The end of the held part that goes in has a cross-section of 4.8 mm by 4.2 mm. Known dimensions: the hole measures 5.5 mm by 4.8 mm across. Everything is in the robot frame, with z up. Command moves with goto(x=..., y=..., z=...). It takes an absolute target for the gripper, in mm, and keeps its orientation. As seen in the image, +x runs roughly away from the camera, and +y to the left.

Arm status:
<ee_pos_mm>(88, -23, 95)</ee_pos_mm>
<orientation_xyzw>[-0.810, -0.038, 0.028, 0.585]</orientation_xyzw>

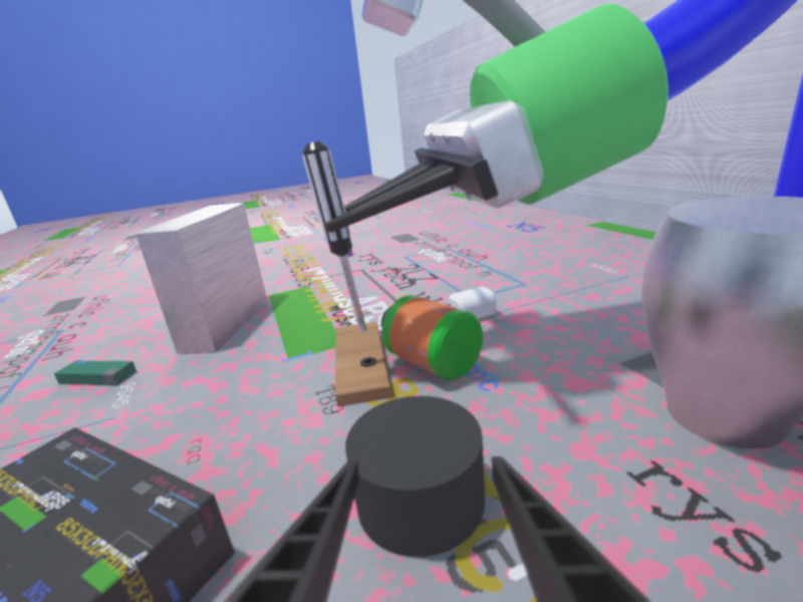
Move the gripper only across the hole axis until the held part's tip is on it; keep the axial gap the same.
goto(x=88, y=-23, z=95)
